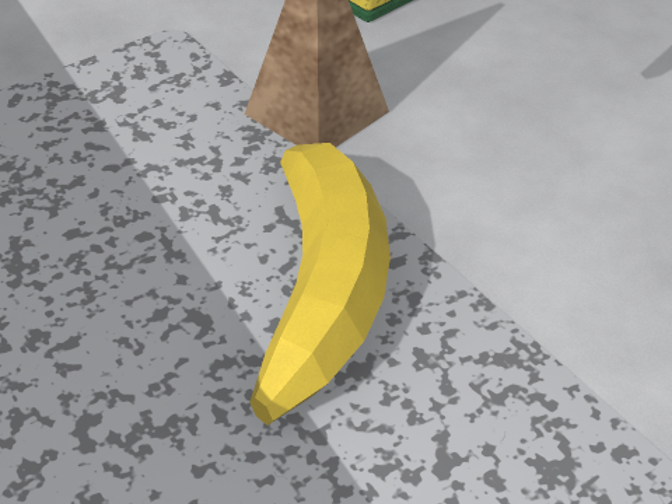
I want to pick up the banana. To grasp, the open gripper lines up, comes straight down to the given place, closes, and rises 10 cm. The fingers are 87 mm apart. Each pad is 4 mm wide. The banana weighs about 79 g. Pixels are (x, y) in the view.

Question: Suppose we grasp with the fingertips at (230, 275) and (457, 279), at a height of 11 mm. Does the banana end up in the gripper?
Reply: Yes
